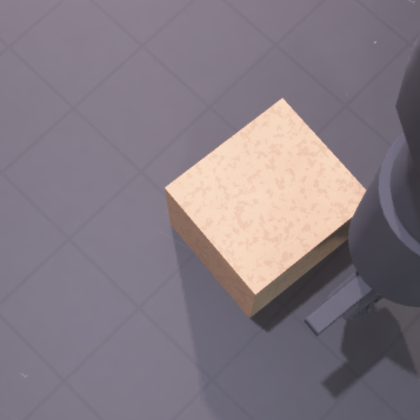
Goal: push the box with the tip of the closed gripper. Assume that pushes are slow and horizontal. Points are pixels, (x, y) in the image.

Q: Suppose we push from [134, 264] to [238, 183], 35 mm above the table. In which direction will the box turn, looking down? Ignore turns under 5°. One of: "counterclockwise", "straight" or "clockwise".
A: clockwise
